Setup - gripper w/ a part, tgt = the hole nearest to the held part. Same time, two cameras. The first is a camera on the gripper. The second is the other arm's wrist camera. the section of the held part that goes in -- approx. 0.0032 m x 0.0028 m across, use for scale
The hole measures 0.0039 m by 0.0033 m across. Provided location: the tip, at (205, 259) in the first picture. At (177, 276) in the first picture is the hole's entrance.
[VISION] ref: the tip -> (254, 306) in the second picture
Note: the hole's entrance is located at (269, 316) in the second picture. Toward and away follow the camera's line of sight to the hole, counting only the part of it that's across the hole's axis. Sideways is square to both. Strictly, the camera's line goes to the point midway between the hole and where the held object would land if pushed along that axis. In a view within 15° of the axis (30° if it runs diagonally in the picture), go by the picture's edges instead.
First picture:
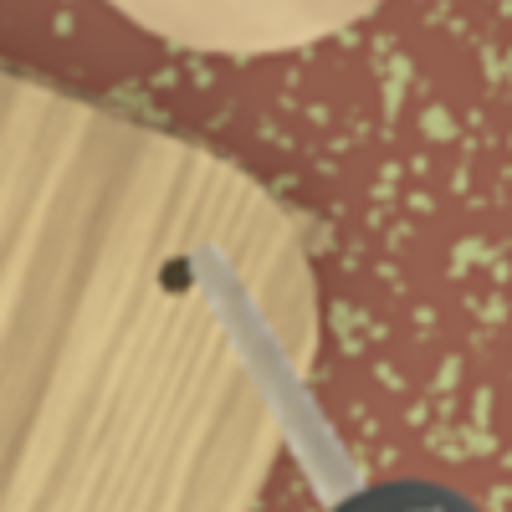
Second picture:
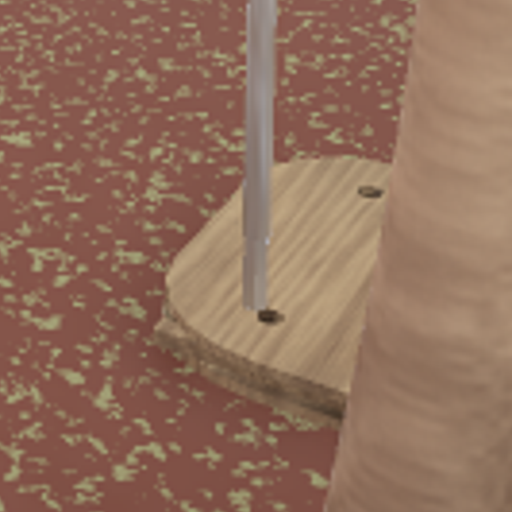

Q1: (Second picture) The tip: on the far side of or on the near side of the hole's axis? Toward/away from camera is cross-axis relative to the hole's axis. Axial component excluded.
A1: Near side
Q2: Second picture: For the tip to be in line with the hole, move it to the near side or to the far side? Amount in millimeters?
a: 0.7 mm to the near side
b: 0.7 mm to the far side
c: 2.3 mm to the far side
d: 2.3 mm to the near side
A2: c
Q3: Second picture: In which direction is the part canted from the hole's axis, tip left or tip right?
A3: Right
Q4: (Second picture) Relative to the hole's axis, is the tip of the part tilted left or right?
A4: Right
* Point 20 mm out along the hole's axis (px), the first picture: (206, 351)
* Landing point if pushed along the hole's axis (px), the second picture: (252, 323)
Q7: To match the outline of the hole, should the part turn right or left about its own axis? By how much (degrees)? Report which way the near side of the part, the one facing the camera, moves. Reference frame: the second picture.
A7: Hard to tell from this view: somewhere between 33° left and 0°. A closer look or another angle would help.
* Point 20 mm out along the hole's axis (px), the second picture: (285, 174)
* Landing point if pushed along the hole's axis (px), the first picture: (201, 250)
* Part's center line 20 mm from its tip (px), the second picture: (258, 160)
